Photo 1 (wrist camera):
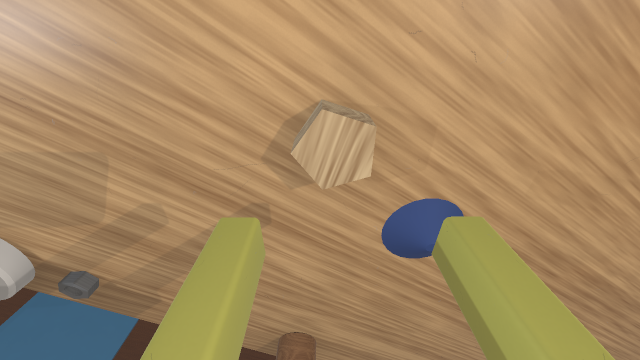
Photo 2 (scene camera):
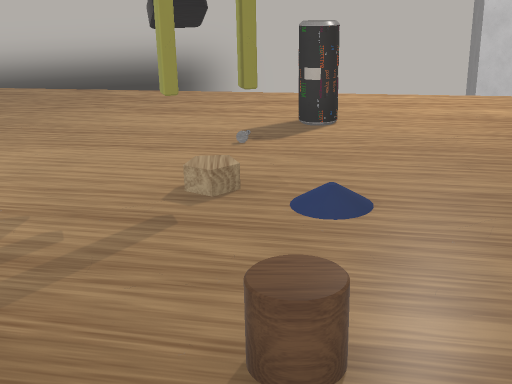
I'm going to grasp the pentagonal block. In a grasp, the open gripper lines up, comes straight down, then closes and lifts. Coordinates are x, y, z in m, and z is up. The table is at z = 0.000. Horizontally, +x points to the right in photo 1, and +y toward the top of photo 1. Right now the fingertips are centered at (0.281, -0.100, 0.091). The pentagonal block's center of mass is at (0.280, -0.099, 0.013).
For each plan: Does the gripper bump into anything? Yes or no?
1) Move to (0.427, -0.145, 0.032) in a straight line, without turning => No
